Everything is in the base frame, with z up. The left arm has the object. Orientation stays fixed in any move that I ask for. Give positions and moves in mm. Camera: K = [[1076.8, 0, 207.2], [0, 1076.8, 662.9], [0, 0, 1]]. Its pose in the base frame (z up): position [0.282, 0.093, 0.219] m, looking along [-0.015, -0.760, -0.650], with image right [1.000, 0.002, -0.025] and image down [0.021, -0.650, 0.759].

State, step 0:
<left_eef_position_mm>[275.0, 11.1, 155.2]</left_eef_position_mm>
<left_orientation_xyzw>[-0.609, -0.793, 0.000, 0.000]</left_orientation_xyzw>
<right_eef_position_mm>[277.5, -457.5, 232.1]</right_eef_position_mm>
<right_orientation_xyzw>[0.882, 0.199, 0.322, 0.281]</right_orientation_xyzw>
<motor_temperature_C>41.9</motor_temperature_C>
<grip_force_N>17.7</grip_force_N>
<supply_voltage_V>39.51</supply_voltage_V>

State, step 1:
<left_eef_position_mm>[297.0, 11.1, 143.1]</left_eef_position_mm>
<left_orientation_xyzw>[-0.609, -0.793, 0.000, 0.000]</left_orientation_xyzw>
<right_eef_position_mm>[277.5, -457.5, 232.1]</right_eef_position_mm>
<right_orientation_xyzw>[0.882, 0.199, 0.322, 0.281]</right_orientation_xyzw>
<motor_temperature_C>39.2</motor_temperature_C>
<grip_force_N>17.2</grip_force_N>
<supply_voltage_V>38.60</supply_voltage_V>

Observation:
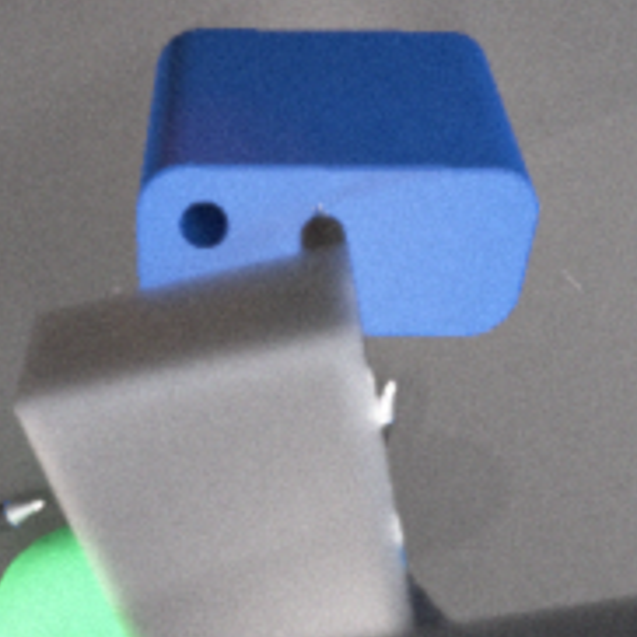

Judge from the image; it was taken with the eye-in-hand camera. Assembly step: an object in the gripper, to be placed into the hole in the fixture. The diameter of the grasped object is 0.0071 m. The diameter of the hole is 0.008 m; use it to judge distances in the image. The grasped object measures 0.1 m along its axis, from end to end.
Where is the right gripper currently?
[277.5, -457.5, 232.1]
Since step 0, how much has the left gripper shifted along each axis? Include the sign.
[22.0, 0.0, -12.1]
